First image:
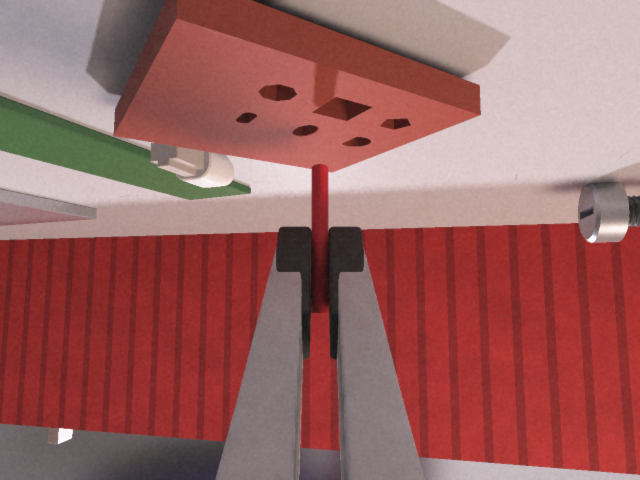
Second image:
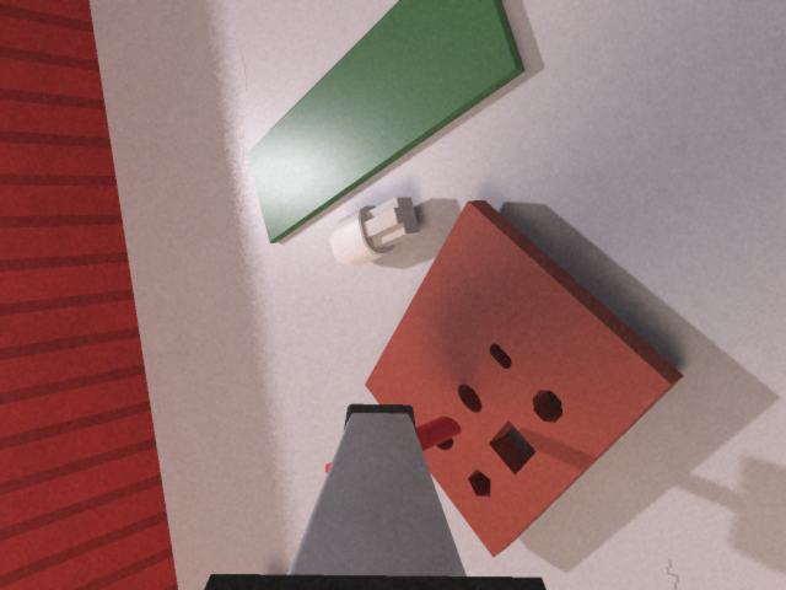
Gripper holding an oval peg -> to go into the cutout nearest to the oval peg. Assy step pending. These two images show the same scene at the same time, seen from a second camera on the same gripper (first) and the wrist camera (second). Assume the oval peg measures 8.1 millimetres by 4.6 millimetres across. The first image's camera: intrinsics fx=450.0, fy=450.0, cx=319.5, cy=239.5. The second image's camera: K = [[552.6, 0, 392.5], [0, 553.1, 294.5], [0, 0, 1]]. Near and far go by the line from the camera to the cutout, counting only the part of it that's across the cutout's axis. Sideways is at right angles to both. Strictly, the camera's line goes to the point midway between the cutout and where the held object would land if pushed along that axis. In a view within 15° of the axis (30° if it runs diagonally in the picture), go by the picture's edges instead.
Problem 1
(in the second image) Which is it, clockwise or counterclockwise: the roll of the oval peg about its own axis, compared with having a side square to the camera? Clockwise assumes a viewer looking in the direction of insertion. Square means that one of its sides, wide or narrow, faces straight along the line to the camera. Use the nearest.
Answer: Clockwise
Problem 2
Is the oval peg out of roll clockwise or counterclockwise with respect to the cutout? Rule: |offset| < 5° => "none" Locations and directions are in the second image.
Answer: Counterclockwise
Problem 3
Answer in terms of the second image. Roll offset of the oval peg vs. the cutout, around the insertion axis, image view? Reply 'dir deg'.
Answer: ccw 33
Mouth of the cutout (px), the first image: (305, 130)
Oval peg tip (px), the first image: (319, 168)
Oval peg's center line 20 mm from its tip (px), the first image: (319, 242)
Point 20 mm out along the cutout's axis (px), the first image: (304, 202)
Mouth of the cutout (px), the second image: (469, 398)
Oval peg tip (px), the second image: (449, 425)
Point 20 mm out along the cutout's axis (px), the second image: (421, 417)
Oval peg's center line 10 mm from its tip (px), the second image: (423, 436)
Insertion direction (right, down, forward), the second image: [0.72, -0.12, 0.69]
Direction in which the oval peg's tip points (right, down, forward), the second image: [0.72, -0.12, 0.69]
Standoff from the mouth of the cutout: 11.1 mm
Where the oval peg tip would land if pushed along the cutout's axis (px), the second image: (475, 414)
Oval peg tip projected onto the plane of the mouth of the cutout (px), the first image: (319, 128)
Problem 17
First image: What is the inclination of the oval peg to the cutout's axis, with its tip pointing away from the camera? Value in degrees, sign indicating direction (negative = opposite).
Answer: 0
